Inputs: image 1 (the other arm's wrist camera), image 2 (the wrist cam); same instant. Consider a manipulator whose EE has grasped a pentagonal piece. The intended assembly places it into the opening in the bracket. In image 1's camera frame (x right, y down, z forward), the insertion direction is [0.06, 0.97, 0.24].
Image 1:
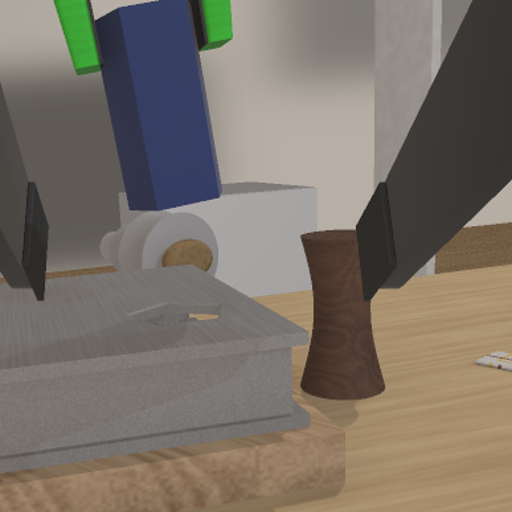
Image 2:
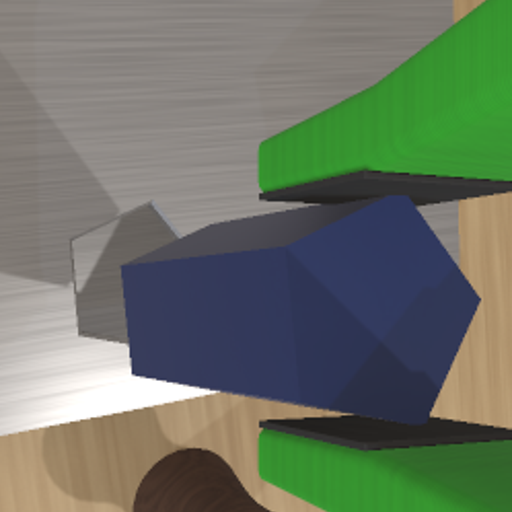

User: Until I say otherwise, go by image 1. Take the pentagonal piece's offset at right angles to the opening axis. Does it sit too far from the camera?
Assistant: No.
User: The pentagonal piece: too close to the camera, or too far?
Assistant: Too close
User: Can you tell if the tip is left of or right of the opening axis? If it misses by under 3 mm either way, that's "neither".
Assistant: neither
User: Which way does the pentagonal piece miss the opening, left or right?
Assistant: right
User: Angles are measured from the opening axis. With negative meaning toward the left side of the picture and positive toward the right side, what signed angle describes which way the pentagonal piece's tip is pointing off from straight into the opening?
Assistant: +7°
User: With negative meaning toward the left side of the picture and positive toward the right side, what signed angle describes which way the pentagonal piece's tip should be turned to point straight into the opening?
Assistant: -7°
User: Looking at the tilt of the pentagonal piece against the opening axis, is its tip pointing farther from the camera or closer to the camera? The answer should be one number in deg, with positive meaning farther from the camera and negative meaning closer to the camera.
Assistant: +2
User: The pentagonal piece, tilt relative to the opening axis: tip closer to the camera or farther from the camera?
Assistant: Farther
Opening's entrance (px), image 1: (177, 312)
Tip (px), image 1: (179, 201)
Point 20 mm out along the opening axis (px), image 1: (173, 239)
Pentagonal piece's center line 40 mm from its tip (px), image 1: (149, 39)
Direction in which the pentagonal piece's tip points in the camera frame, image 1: [0.19, 0.95, 0.26]
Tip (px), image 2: (194, 312)
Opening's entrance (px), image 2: (136, 279)
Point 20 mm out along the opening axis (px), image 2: (184, 291)
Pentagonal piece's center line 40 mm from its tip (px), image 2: (346, 312)
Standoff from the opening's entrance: 30 mm
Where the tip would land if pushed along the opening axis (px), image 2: (120, 290)
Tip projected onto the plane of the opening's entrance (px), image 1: (186, 313)
